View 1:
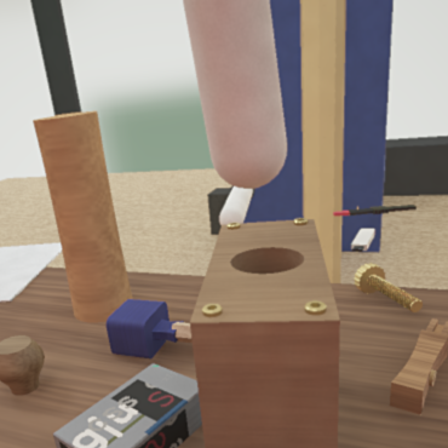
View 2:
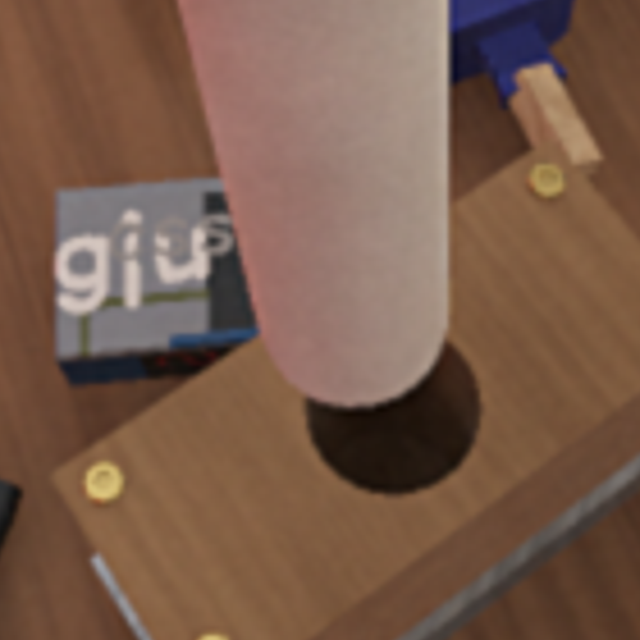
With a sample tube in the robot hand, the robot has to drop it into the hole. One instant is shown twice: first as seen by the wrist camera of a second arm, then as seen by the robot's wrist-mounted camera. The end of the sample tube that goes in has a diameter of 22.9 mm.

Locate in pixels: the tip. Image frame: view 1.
(253,186)
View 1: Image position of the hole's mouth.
(266,259)
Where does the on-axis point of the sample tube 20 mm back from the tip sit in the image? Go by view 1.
(243,120)
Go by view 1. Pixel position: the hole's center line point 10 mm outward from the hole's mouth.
(265,231)
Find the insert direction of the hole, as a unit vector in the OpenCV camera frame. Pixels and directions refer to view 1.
[0.12, 0.91, 0.40]
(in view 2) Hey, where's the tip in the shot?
(358,346)
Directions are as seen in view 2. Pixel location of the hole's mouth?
(393,406)
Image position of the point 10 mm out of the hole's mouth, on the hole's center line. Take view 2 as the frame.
(394,384)
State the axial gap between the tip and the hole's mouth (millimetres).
26
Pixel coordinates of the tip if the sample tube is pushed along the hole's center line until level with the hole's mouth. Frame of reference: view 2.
(359,406)
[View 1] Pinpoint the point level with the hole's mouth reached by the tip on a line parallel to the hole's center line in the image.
(258,264)
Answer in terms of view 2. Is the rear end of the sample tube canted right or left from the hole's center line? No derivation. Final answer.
left
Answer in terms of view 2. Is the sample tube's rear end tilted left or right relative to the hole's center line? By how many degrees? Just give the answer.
3° left
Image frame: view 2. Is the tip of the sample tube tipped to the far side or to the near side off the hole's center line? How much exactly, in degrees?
5° to the near side
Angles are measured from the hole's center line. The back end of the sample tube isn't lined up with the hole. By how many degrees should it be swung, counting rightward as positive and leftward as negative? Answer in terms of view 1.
+5°
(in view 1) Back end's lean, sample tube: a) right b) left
b
